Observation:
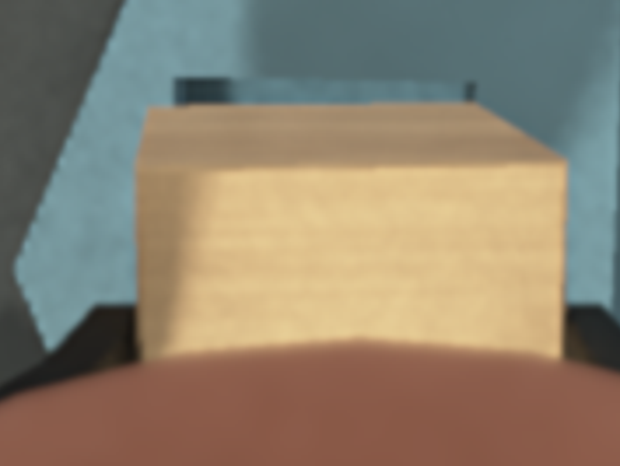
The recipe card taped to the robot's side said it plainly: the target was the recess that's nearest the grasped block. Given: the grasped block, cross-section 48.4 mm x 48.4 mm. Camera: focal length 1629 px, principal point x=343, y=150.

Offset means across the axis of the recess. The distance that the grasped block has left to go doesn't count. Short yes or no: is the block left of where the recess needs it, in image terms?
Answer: Yes

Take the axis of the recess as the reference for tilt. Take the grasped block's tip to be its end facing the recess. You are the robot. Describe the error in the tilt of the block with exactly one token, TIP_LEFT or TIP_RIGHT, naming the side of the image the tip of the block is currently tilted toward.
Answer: TIP_LEFT

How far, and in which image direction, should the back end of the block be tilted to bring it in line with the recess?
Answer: 5° to the left

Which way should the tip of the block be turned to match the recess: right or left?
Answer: Right
